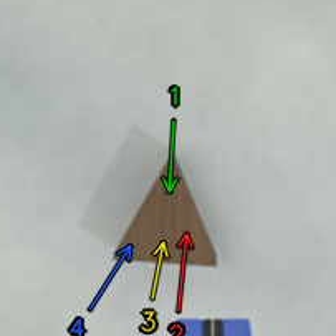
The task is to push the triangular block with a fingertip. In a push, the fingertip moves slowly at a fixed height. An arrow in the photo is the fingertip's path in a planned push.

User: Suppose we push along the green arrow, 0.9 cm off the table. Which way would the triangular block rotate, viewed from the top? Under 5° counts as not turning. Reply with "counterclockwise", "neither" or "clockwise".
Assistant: neither
